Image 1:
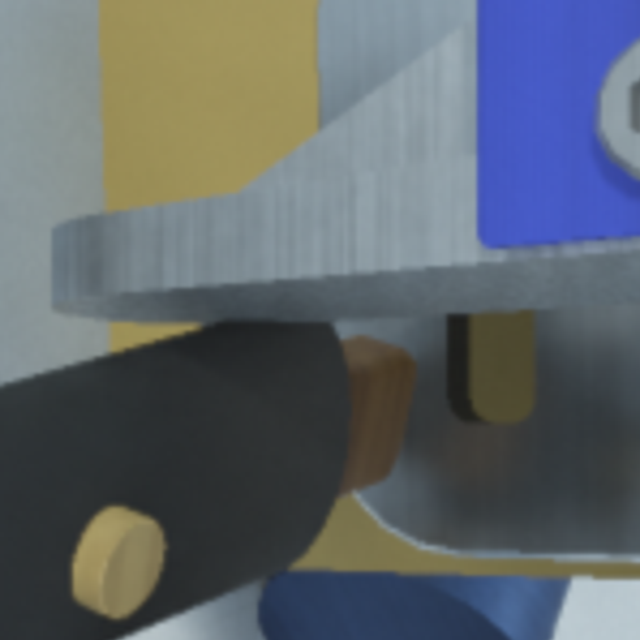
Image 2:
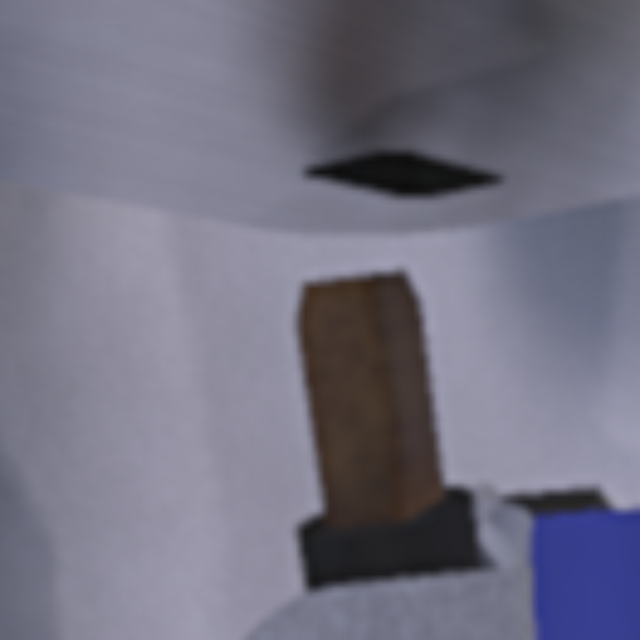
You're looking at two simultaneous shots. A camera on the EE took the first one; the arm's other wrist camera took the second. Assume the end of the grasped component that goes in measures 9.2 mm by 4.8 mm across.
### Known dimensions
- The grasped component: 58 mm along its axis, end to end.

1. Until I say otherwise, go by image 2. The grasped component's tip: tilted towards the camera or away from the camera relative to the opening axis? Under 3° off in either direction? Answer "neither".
Towards

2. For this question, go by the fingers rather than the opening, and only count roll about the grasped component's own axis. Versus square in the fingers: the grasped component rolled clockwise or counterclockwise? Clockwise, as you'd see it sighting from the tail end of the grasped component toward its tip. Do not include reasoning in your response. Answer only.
Clockwise

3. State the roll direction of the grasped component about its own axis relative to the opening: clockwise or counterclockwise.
Clockwise

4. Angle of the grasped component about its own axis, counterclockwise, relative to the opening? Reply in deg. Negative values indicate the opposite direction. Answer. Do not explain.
-19

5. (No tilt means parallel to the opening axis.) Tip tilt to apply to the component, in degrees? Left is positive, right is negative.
-4°

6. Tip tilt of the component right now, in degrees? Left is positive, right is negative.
+4°

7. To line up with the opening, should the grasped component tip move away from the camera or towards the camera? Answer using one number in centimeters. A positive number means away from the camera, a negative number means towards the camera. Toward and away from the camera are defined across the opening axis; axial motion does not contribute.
-0.65

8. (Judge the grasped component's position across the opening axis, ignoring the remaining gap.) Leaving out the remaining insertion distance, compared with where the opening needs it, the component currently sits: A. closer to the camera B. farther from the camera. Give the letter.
B
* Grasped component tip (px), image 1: (383, 403)
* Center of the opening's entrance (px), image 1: (489, 342)
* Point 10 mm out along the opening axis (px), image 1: (420, 340)
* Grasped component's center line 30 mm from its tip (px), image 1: (99, 506)
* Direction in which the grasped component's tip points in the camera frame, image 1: [0.60, -0.22, 0.77]
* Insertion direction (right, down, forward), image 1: [0.58, -0.06, 0.81]
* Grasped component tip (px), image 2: (355, 275)
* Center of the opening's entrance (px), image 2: (406, 176)
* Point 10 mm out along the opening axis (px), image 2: (421, 389)
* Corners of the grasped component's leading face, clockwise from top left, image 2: (297, 282), (371, 272), (409, 269), (340, 278)
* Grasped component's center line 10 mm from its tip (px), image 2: (381, 467)
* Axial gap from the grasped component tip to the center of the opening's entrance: 0.34 cm
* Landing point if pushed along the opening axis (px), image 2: (350, 209)
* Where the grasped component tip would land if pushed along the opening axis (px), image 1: (406, 402)
